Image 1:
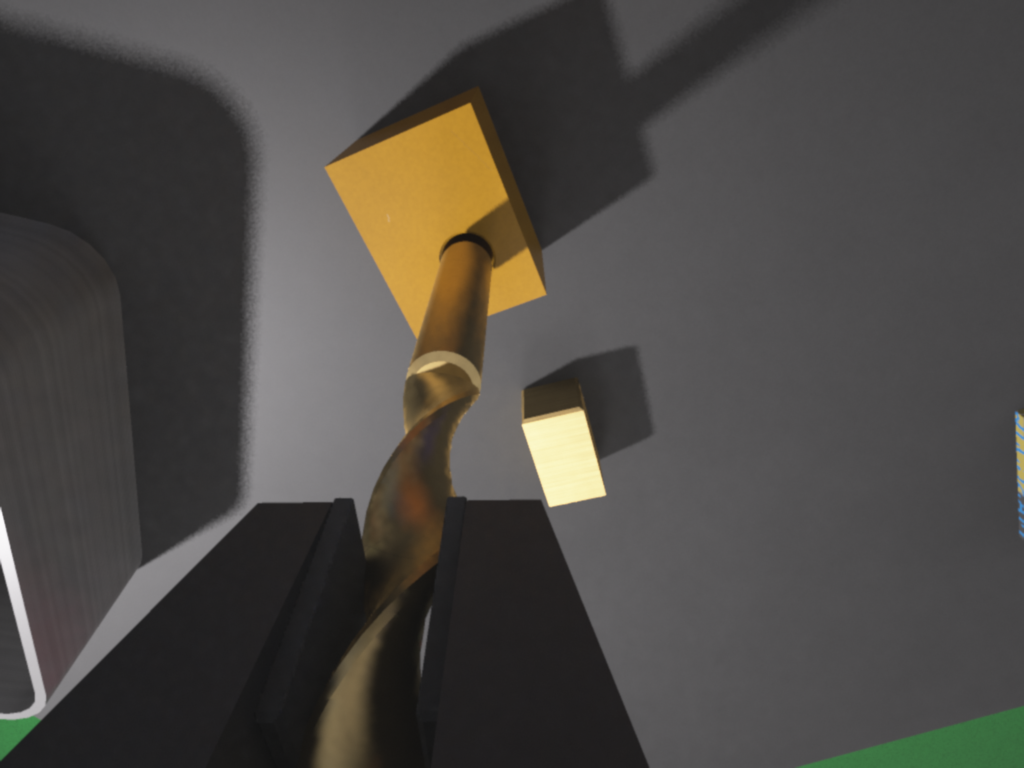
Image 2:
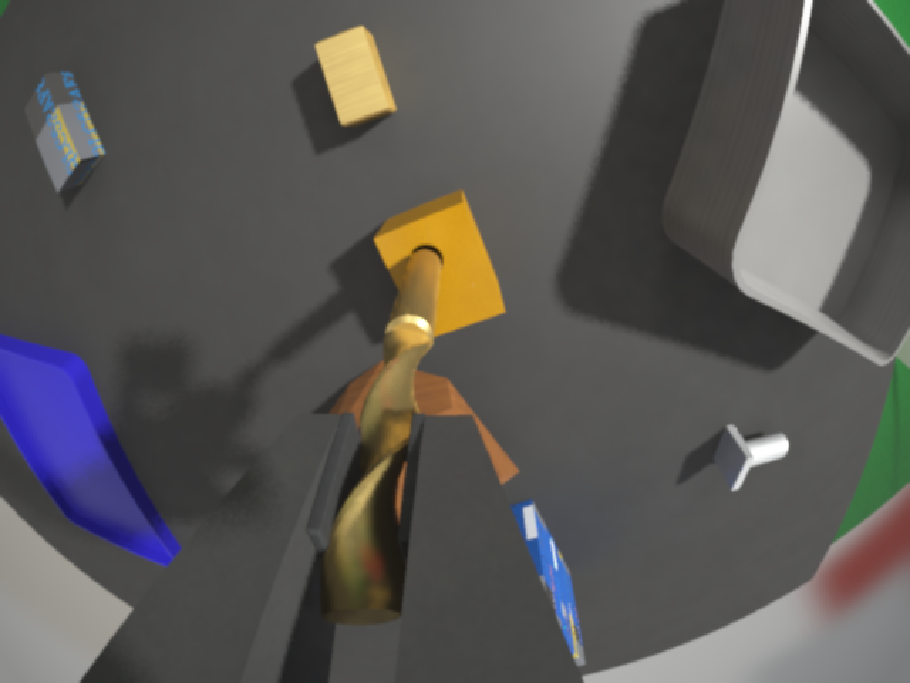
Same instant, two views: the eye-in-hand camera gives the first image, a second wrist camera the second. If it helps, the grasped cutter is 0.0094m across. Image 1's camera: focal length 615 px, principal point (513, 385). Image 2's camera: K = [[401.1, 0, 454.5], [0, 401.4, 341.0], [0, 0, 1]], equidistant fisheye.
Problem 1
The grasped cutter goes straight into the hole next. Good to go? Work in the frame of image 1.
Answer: Yes. It's lined up and straight, so guide it straight in.
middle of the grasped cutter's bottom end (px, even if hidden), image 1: (466, 264)
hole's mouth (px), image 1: (467, 259)
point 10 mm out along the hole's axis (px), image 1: (463, 279)
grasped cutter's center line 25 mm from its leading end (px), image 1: (454, 325)
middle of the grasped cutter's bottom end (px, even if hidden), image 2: (424, 264)
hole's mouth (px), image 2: (425, 261)
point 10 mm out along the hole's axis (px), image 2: (422, 273)
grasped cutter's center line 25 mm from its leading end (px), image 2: (416, 301)
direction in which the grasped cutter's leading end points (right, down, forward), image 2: [0.00, -0.51, 0.86]
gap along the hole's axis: 2.9 mm
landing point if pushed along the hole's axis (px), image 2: (425, 261)
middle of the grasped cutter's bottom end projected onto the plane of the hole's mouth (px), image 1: (467, 259)
